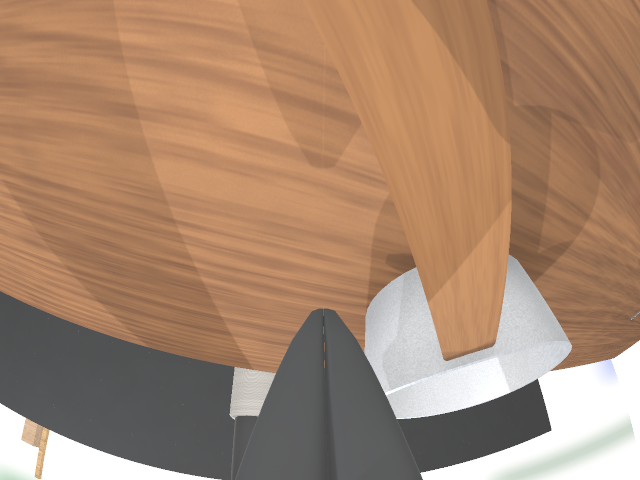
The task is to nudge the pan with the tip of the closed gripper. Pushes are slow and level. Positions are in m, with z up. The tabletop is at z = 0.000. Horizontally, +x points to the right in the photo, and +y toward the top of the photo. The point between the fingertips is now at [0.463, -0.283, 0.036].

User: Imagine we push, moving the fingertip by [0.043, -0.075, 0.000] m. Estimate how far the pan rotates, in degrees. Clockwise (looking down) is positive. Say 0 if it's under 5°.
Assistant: -33
